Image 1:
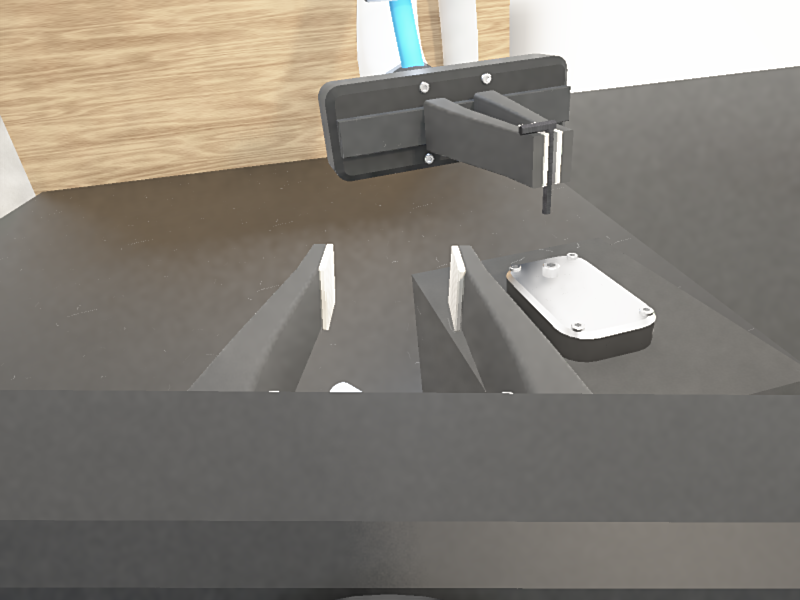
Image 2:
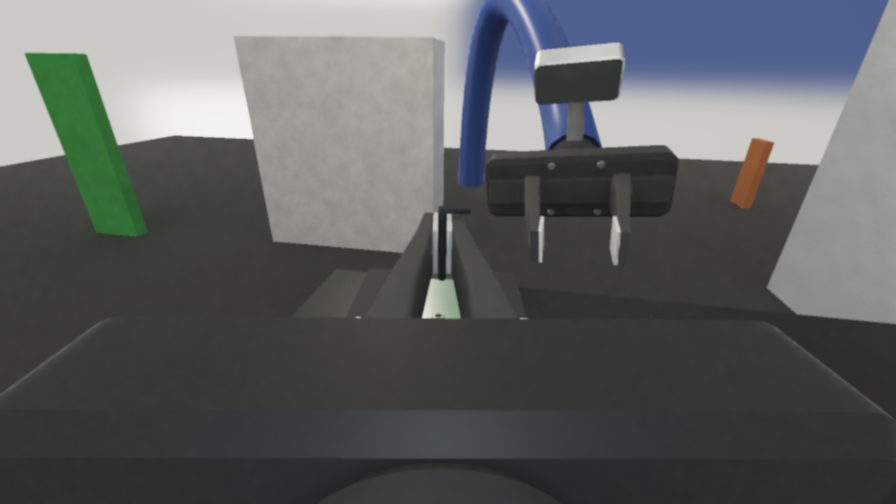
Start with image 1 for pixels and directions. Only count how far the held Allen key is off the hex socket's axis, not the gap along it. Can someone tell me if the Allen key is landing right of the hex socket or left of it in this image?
It's landing left of it.
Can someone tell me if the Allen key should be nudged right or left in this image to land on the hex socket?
It should be nudged right.
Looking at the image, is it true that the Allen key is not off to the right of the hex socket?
Yes
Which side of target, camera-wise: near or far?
Far.
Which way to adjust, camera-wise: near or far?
Near.
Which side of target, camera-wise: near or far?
Far.
